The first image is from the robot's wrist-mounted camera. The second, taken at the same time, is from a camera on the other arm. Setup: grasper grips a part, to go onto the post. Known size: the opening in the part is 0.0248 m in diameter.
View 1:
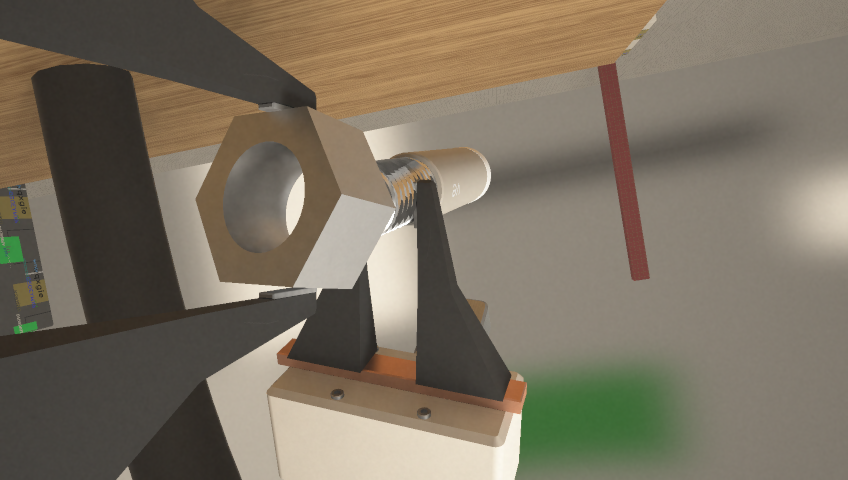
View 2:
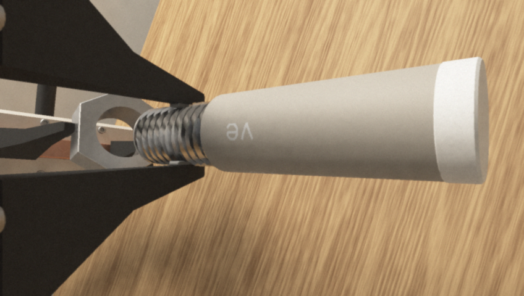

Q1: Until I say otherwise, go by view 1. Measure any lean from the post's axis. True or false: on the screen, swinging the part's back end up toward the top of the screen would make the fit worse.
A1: True
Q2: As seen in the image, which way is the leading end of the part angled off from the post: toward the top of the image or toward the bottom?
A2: bottom
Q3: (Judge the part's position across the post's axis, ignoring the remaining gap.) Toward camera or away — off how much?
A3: 3.5 mm toward the camera.
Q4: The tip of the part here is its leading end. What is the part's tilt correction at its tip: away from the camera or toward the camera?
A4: The tip needs 7° away from the camera.
